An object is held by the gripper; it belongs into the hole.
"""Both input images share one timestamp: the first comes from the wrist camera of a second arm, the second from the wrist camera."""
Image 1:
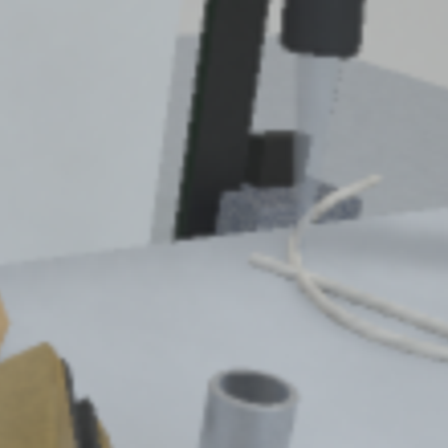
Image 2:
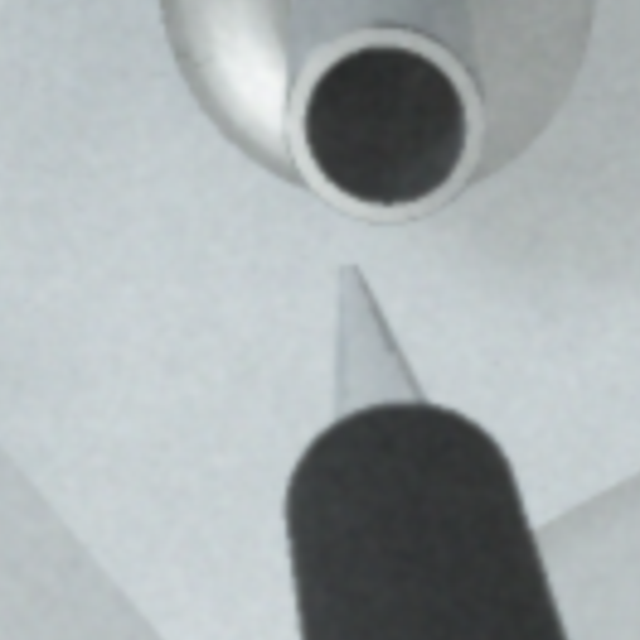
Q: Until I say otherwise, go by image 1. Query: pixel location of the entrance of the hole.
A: (254,387)
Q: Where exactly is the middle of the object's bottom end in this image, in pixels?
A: (299,253)
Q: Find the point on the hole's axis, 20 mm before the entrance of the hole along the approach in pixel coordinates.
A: (270,297)
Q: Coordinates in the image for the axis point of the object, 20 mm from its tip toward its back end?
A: (310,153)
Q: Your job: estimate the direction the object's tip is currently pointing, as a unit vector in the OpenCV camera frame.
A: [-0.06, 0.94, 0.33]
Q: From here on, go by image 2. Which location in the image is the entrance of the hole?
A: (385,127)
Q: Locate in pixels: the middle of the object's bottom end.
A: (349,274)
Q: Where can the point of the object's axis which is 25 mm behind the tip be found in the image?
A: (379,407)
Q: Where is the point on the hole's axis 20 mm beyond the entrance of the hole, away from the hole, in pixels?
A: (389,203)
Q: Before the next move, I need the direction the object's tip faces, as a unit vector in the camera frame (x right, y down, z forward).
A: [-0.18, -0.58, 0.80]
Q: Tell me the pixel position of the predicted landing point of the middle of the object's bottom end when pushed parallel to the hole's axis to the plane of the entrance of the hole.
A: (348,152)
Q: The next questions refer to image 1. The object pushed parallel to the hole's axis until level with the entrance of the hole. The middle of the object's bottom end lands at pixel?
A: (274,391)
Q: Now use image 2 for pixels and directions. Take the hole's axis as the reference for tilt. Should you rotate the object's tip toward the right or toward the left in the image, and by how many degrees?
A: Toward the right, 5°
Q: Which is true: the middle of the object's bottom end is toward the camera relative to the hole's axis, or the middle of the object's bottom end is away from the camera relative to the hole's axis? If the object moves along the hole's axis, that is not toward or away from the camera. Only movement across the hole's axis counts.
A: away
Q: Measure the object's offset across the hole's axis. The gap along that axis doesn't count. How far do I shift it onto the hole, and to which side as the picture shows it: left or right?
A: 3 mm to the right
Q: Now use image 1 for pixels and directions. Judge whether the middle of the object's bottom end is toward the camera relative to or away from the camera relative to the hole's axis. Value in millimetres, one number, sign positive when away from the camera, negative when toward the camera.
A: 0
